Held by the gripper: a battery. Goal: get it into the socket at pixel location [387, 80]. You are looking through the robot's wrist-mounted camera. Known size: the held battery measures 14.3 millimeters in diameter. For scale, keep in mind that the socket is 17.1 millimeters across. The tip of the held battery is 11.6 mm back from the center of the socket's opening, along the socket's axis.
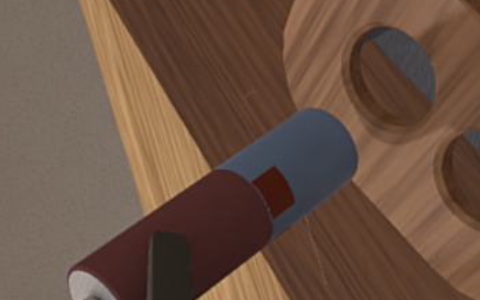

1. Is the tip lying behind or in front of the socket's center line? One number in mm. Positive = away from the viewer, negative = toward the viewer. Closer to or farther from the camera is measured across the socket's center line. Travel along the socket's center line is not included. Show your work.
Tip at (323,146), socket at (387,80)
Gap along the axis ≈ 11.6 mm
Pushed straight in, it lands at (368,117)
Its miss has a component of 35.9 px away from the viewer
Scale that way ≈ 4.5 px/mm
Offset = 35.9 / 4.5 = 8.0 mm
Answer: 8.0

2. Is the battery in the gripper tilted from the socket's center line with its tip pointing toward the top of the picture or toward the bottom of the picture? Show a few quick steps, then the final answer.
Tip at (323,146)
30 mm back along its center line: (198,238)
If it were straight, that would be at (192,232)
The difference has a component of 7.5 px toward the bottom of the picture
At about 6.7 px/mm, that's 7.5 / 6.7 = 1.1 mm
Its rear end leans asin(1.1 / 30) = 2° that way, so its tip points toward the top of the picture
Answer: Up

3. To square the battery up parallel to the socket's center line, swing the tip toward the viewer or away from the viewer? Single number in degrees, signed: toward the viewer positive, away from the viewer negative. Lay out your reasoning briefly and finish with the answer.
If it were straight, the battery would be seen about 49° from end-on
It's seen about 48° from end-on
Its rear end leans 49 - 48 = 1° toward the viewer, so its tip points away from the viewer
Answer: 1
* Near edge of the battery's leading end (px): (350,130)
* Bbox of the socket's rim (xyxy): [345, 28, 432, 128]
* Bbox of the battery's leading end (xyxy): [290, 106, 359, 185]
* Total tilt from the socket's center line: 2°
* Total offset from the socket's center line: 8.7 mm
